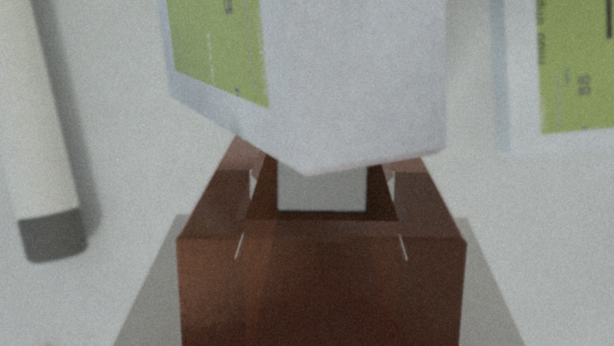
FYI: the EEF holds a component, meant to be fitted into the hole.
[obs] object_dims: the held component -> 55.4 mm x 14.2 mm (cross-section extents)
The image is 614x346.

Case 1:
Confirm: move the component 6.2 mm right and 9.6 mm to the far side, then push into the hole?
Not yet. Swing the component's rear end 4° right, pivoting on its leading end. Twist it 23° clockwise, as seen from its rear end. Then make that move, and guide it straight in.
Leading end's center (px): (273, 120)
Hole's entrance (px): (322, 152)
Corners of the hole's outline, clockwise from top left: (277, 114), (368, 115), (400, 219), (242, 217)
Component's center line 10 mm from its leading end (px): (266, 35)
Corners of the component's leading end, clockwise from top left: (176, 100), (256, 90), (435, 154), (306, 176)
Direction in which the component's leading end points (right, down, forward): [0.07, 0.94, 0.33]
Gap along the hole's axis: 6.2 mm
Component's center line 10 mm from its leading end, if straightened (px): (273, 35)
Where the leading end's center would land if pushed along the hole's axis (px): (274, 170)
